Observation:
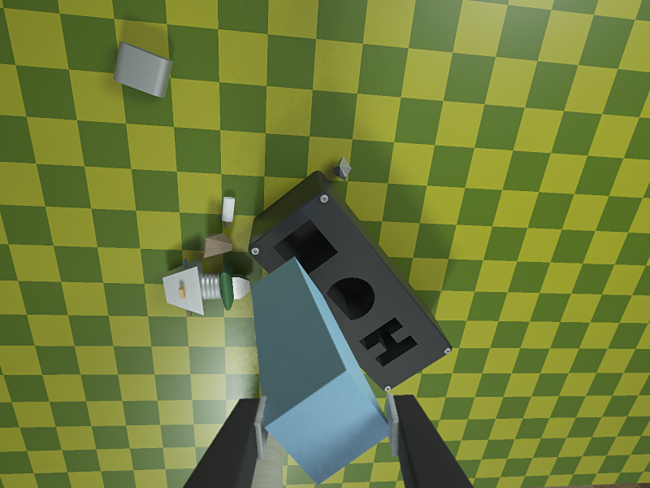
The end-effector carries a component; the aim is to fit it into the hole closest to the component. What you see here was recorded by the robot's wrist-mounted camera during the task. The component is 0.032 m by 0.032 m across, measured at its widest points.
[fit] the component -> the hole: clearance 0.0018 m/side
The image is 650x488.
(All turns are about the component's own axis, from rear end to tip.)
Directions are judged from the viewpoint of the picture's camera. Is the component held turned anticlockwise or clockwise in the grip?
anticlockwise
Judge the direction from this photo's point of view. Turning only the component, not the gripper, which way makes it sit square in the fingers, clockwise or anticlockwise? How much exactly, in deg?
clockwise, 31 degrees
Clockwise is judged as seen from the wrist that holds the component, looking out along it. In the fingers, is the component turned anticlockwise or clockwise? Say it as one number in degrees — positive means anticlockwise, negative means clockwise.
31
